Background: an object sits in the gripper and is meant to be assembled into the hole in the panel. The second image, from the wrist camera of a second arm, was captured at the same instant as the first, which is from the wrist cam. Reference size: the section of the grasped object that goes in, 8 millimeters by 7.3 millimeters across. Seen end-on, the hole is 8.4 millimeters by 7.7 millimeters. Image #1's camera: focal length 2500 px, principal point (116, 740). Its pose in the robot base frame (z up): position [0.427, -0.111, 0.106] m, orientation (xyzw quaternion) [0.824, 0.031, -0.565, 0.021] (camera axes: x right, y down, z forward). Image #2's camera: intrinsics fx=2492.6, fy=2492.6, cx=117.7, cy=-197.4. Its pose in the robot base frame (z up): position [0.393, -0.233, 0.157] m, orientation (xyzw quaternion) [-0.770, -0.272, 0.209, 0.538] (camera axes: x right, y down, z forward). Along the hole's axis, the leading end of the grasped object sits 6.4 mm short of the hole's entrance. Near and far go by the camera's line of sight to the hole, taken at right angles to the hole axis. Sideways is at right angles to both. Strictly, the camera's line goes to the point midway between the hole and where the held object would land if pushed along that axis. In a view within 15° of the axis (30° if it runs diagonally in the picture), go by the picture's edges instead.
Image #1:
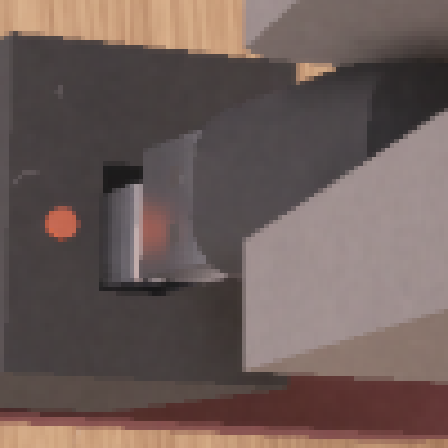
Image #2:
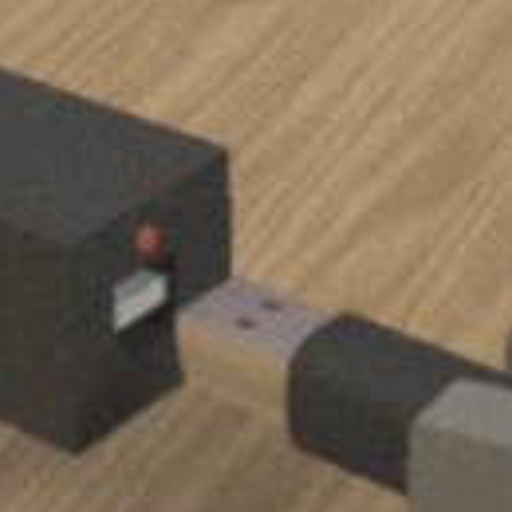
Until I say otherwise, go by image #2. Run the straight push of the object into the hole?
Yes. It's lined up and straight, so slide it straight in.
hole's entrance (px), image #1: (155, 231)
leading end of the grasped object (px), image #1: (192, 219)
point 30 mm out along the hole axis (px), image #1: (358, 169)
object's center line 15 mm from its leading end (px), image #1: (292, 191)
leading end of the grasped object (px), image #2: (205, 330)
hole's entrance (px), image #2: (147, 306)
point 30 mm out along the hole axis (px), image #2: (439, 427)
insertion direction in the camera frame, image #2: [-0.76, -0.19, 0.61]
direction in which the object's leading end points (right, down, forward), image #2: [-0.76, -0.20, 0.62]
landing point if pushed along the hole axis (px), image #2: (147, 306)
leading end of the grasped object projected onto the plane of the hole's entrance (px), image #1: (155, 231)
